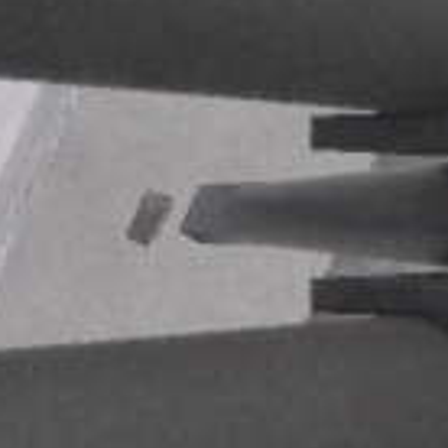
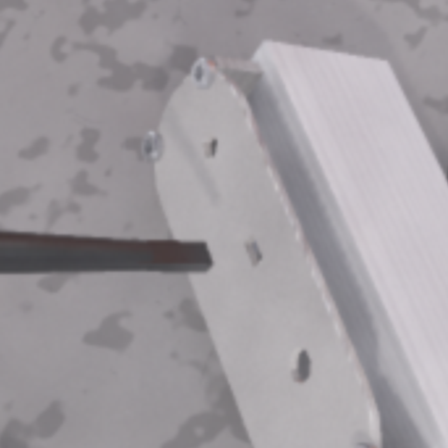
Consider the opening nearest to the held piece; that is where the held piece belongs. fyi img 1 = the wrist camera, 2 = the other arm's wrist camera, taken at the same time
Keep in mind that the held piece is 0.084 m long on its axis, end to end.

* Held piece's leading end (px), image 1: (199, 214)
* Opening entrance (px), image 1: (150, 218)
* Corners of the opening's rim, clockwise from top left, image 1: (147, 185), (175, 199), (152, 251), (124, 237)
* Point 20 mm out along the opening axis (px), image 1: (228, 218)
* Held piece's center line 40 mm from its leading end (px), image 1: (398, 214)
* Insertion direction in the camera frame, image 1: [-0.51, 0.00, 0.86]
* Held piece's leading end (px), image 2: (206, 256)
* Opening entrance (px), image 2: (253, 251)
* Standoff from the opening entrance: 10 mm
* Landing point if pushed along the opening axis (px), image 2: (252, 258)
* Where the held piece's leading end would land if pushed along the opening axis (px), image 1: (161, 214)
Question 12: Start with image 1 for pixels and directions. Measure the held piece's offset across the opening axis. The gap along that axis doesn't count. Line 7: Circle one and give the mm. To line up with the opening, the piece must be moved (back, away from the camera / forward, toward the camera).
Forward, toward the camera, 1 mm
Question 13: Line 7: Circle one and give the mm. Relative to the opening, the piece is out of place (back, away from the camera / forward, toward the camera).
Back, away from the camera, 1 mm
